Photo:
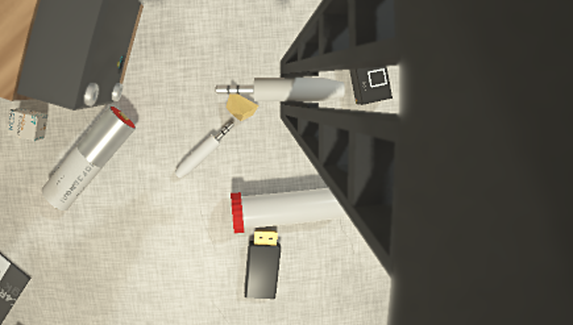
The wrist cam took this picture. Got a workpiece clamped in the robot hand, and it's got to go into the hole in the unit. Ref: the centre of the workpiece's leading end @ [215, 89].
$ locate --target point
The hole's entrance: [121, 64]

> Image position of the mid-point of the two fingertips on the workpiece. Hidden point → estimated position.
[285, 89]
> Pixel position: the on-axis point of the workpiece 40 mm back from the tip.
[325, 89]
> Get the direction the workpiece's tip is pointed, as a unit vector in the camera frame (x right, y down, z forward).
[-1.00, 0.00, 0.04]
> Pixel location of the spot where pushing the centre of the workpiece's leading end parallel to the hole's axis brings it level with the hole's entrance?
[119, 63]
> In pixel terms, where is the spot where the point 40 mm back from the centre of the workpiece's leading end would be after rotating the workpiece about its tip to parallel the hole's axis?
[320, 116]
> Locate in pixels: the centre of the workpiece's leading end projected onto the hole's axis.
[216, 89]
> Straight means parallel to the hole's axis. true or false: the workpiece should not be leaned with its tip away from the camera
true
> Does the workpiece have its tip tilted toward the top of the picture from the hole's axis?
No
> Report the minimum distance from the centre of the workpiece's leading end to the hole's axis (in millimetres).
2.3 mm
